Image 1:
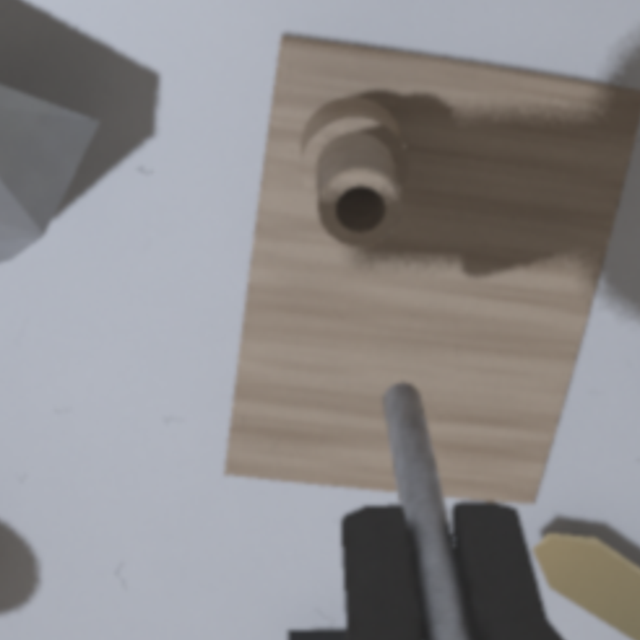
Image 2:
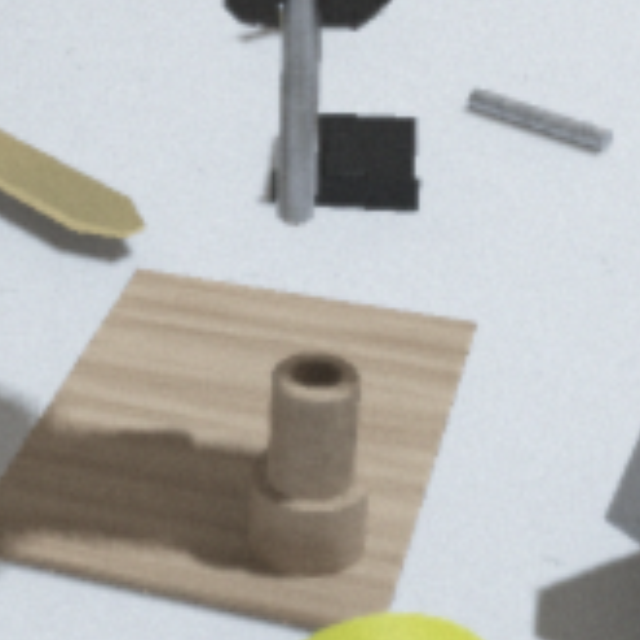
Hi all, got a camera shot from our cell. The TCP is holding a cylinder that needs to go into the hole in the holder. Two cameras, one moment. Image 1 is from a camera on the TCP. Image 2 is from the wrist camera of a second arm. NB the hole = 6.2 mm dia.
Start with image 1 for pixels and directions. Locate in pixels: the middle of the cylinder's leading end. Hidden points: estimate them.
[401, 397]
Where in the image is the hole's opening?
[360, 209]
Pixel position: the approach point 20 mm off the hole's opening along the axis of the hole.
[370, 280]
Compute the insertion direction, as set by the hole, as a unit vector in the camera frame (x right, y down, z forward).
[-0.04, -0.43, 0.90]
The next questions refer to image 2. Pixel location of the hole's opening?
[316, 374]
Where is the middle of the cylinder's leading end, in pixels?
[294, 218]
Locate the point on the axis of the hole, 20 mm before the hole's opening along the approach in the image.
[326, 221]
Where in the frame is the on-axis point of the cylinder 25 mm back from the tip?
[301, 32]
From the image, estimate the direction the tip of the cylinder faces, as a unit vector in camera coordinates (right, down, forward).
[0.06, 0.85, 0.52]
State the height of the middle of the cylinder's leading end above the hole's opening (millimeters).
9.0 mm
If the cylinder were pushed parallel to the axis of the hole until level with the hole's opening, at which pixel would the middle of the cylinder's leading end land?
[291, 281]
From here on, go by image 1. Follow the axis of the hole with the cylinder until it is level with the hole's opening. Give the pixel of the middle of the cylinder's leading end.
[395, 360]
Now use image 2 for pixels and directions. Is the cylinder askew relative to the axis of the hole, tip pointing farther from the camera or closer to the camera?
farther
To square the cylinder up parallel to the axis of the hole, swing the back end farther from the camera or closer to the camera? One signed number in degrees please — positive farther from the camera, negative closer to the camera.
1.9
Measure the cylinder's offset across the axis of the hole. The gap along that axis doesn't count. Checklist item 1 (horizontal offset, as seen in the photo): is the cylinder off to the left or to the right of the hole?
Left
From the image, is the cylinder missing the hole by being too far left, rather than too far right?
Yes
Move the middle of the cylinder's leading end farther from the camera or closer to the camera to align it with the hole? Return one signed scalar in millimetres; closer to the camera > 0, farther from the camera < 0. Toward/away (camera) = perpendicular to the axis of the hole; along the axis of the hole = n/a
21.4
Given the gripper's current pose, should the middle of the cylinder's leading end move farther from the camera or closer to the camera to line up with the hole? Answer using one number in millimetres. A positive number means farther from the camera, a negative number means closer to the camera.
-21.4
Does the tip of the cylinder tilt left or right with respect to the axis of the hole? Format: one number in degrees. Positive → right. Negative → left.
0.8
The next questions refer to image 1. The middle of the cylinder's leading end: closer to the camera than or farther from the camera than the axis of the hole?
farther
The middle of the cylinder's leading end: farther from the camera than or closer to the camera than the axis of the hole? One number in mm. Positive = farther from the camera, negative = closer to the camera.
21.7
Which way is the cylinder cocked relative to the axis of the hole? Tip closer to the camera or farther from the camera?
farther
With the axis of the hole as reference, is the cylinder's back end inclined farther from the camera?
no
